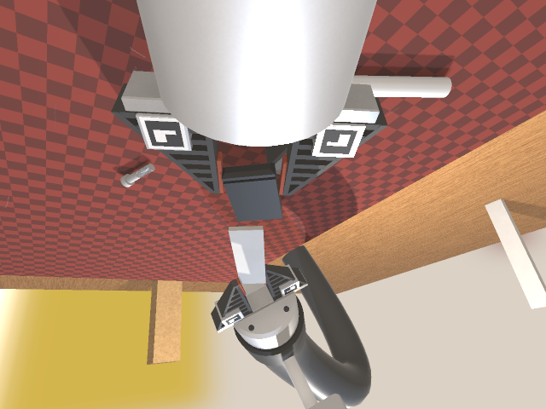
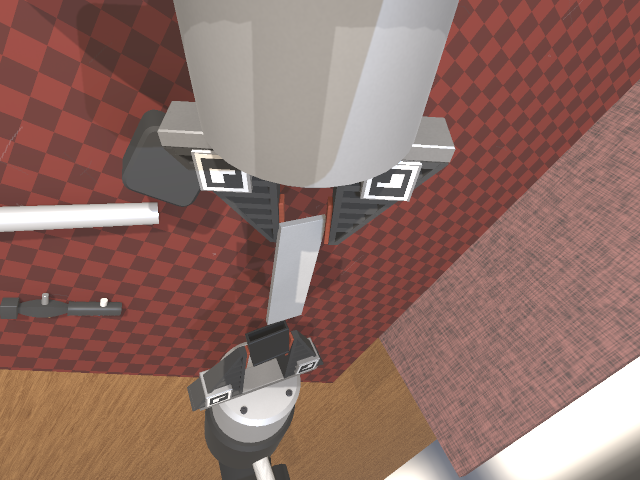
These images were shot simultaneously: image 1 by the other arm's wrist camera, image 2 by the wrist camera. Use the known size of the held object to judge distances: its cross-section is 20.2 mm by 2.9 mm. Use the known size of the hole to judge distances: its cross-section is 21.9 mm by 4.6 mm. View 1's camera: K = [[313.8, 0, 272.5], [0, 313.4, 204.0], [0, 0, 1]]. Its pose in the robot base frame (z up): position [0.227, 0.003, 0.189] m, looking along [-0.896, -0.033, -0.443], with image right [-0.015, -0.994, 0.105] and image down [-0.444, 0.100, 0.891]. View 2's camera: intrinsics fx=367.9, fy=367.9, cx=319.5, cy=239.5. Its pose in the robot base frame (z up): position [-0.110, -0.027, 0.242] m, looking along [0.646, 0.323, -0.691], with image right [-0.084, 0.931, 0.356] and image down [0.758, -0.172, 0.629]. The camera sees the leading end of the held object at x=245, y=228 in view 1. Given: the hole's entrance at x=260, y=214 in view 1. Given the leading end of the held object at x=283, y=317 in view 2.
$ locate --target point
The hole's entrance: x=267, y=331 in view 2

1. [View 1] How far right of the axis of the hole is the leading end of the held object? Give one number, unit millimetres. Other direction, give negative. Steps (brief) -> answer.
Tip at x=245, y=228, hole at x=260, y=214
Gap along the axis ≈ 11.0 mm
Pushed straight in, it lands at x=242, y=217
Its miss has a component of 18.1 px left
Scale that way ≈ 1.82 px/mm
Offset = 18.1 / 1.82 = 9.9 mm
=> -9.9
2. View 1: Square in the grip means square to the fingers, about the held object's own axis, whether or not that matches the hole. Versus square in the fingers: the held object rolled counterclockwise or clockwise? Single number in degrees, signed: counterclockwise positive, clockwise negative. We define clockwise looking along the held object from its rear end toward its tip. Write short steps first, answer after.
Across its tip, its midline runs from x=228, y=228 to x=263, y=227
Square in the fingers, that would run from x=229, y=234 to x=261, y=221
So it's rolled about 24° counterclockwise
=> 24
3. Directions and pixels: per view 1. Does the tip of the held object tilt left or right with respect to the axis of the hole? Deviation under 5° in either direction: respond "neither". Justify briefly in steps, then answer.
Tip at x=245, y=228
50 mm back along its center line: x=250, y=265
If it were straight, that would be at x=259, y=264
The difference has a component of 8.3 px left
At about 1.42 px/mm, that's 8.3 / 1.42 = 5.8 mm
Its rear end leans asin(5.8 / 50) = 7° that way, so its tip points right
=> right
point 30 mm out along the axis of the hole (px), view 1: x=267, y=241
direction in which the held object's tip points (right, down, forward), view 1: [0.00, -0.59, -0.81]
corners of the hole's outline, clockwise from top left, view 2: x=247, y=334, x=283, y=321, x=286, y=327, x=250, y=341
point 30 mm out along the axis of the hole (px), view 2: x=264, y=306
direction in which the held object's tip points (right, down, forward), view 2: [-0.17, 0.65, 0.74]
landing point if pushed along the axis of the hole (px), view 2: x=284, y=326
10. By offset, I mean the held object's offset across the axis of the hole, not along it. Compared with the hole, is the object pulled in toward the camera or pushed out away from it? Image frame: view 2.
Pushed out
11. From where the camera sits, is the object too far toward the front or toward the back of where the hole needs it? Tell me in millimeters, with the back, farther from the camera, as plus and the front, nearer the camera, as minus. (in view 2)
+2.0 mm
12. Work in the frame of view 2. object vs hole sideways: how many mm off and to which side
9.9 mm, right
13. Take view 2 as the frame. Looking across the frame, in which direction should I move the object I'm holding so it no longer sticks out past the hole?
To the left.
